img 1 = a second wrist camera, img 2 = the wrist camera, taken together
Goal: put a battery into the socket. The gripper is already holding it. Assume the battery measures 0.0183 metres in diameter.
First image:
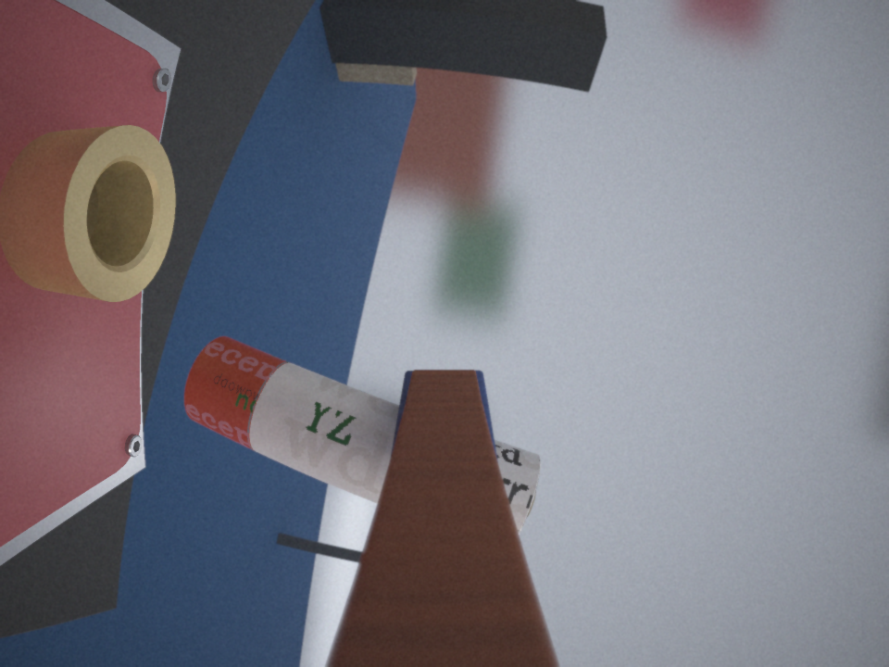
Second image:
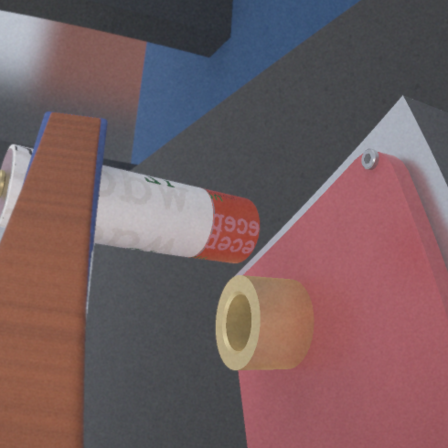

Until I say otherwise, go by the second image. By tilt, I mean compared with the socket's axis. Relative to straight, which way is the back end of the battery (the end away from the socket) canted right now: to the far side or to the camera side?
Camera side
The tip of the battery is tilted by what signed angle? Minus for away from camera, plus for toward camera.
-11°
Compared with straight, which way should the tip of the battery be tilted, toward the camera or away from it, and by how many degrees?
Toward the camera, 11°
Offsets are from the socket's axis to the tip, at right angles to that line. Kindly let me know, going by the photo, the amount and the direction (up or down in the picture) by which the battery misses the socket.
Up, 28 mm
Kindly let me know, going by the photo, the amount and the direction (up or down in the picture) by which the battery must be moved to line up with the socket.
Down, 28 mm
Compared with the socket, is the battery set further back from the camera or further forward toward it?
Further forward
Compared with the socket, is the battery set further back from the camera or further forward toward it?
Further forward
